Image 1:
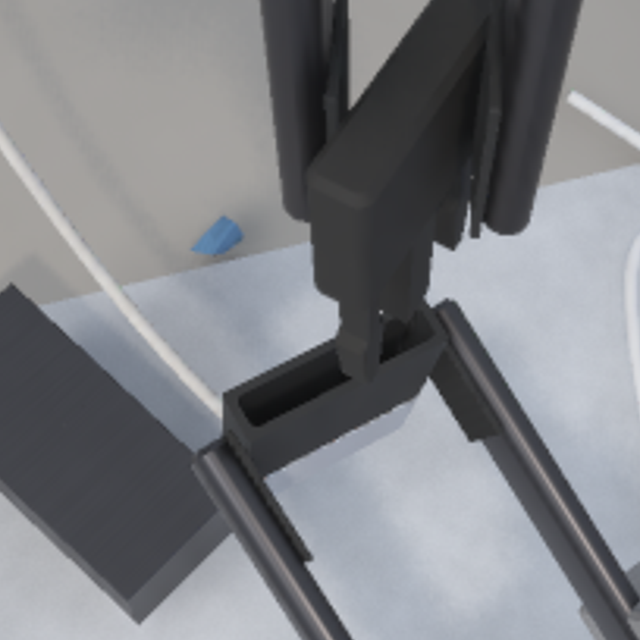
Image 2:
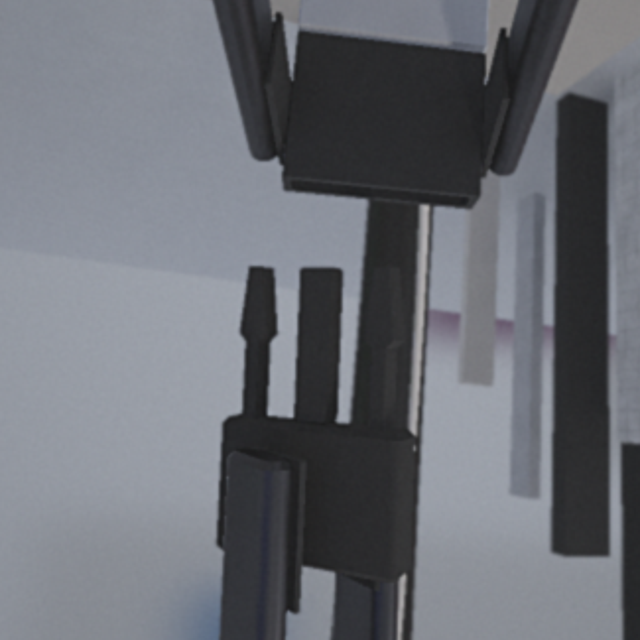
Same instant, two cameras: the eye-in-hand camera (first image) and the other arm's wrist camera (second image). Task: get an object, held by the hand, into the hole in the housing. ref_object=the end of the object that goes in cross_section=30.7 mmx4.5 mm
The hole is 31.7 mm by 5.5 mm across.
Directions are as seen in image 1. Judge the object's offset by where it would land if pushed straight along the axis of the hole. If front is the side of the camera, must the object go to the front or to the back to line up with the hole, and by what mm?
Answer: To the front, 7.0 mm.

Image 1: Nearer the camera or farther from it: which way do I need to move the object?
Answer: Nearer the camera.

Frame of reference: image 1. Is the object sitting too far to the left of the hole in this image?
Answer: No

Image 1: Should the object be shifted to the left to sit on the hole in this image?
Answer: Yes

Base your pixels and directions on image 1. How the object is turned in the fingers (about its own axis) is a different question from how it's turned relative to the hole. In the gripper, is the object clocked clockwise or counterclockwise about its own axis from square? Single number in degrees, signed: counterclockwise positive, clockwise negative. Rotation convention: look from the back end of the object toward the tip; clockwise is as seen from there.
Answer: -26.1

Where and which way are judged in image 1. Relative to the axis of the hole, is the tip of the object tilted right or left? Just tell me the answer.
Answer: right

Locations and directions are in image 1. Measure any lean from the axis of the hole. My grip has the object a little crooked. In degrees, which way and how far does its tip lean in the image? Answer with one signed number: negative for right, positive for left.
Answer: -8.2°

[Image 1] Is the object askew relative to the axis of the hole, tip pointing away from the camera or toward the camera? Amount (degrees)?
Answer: toward, 3.5°

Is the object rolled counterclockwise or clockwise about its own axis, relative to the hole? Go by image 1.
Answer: counterclockwise
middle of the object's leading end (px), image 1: (403, 301)
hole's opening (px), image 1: (338, 365)
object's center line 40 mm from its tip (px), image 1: (415, 125)
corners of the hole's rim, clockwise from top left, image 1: (234, 397), (418, 305), (437, 335), (253, 430)
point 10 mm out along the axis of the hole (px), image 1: (345, 342)
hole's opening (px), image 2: (380, 193)
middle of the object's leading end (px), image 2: (322, 267)
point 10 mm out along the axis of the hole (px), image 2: (376, 247)
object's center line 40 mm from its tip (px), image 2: (312, 504)
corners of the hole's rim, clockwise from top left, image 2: (290, 179), (471, 197), (465, 206), (291, 189)
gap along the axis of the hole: 0.0142 m
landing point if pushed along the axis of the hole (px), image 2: (329, 188)
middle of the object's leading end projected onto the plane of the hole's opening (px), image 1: (389, 337)
